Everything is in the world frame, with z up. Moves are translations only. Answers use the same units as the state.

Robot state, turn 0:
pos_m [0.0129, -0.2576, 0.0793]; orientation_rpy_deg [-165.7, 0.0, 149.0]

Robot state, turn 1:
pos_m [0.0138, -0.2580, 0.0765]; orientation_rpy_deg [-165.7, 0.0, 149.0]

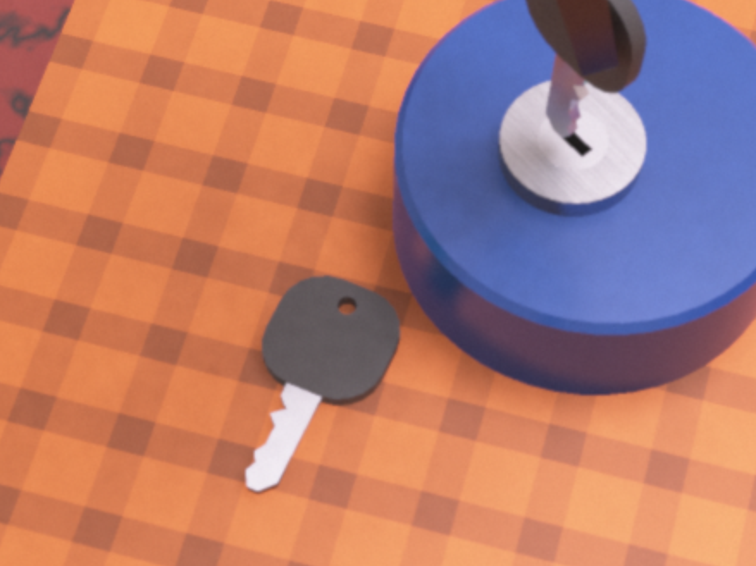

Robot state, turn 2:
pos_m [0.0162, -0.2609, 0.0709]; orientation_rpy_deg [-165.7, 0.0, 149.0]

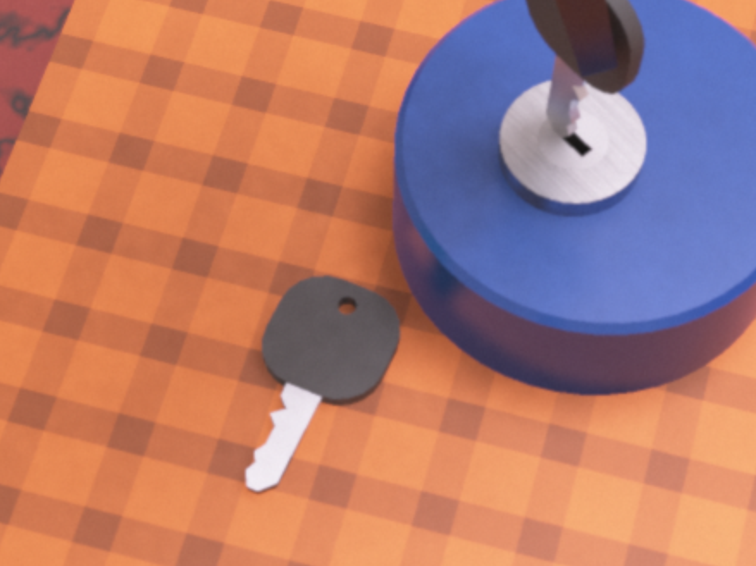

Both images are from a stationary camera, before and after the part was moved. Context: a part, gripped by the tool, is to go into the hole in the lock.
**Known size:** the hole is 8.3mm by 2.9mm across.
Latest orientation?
[-165.7, 0.0, 149.0]
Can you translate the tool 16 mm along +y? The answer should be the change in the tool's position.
[0.0000, 0.0160, 0.0000]
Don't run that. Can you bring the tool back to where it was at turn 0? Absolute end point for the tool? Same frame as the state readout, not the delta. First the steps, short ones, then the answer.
Now at [0.0162, -0.2609, 0.0709]
Move by [-0.0033, 0.0033, 0.0084]
x: 0.0162 - 0.0033 = 0.0129
y: -0.2609 + 0.0033 = -0.2576
z: 0.0709 + 0.0084 = 0.0793
Answer: [0.0129, -0.2576, 0.0793]
